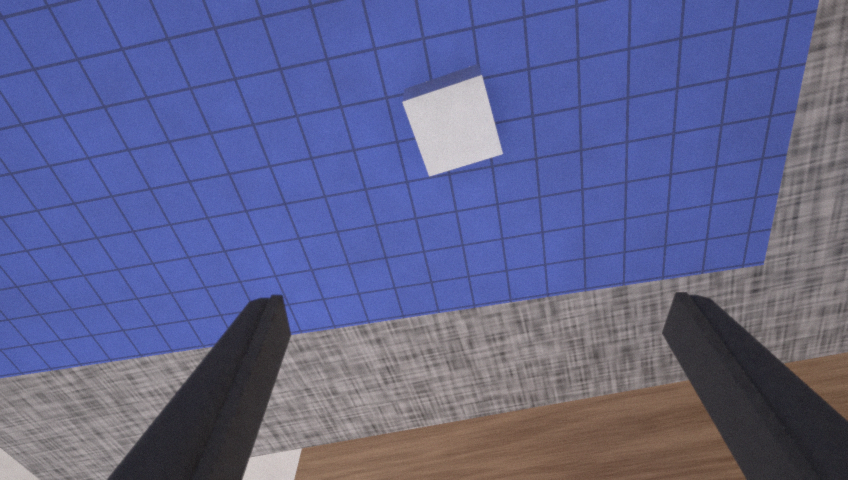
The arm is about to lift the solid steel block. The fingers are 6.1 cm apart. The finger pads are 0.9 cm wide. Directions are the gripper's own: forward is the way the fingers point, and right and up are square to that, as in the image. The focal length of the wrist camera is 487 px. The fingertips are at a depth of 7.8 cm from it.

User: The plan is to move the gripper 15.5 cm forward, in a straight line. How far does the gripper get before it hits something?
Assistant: About 13.1 cm
